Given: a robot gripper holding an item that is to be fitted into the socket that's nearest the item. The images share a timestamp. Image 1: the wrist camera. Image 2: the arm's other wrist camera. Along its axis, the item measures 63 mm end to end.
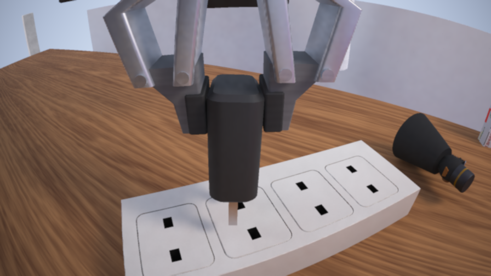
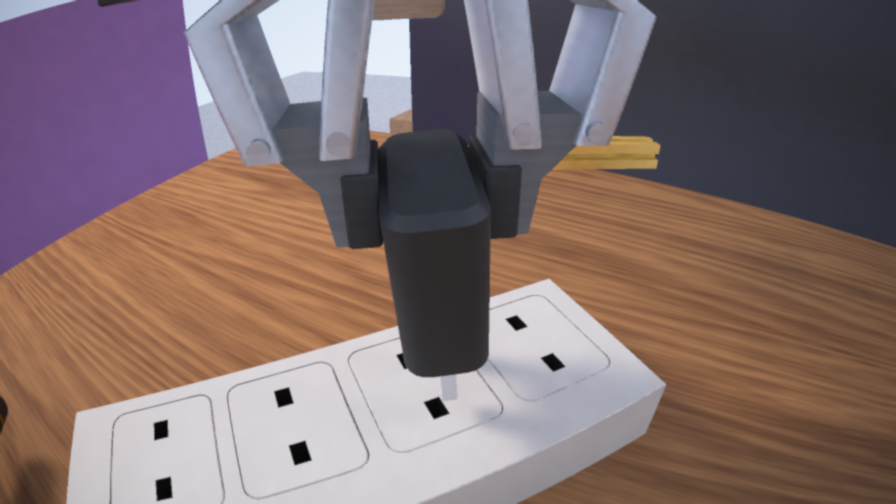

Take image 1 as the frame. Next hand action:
Tilt the item's tail end 3.1° left and 6.7° closer to the camera, pivoting on its tip. Roll it 18.4° counterclockwise, as seen from its tail end. Move the item 6.9 mm right. Then guide it straight in.
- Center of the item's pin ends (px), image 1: [232, 206]
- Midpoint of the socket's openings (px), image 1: [246, 218]
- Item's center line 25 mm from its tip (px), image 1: [233, 165]
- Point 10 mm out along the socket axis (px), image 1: [246, 205]
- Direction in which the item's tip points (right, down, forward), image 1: [-0.04, 0.91, 0.42]
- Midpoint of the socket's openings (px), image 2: [421, 382]
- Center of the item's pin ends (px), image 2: [443, 361]
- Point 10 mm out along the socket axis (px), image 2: [419, 359]
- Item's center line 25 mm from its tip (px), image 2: [438, 300]
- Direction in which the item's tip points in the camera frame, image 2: [0.05, 0.78, 0.63]
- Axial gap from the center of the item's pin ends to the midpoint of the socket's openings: 8.7 mm
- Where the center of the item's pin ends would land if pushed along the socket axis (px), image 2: [444, 381]
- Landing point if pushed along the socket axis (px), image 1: [233, 218]
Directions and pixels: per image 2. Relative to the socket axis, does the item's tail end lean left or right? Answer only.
Left
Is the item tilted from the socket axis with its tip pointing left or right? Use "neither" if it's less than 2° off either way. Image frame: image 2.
Right
